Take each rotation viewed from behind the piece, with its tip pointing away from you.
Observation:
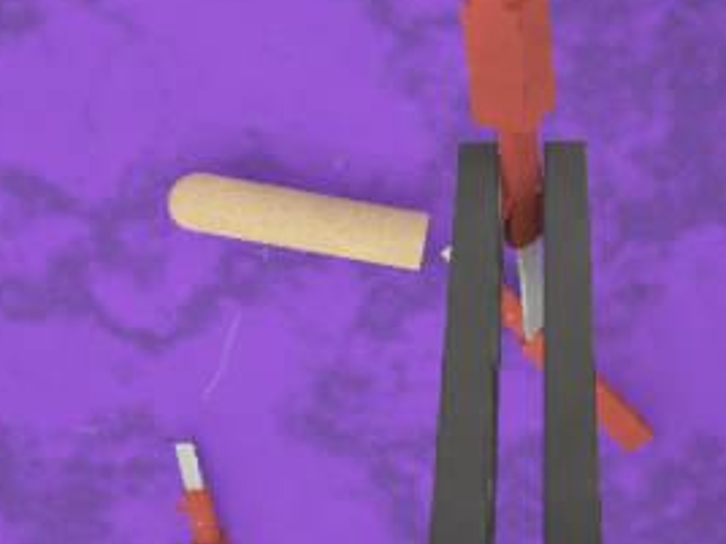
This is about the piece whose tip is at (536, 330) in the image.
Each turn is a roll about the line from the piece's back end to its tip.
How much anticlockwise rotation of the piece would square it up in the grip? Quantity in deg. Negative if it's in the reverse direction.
26
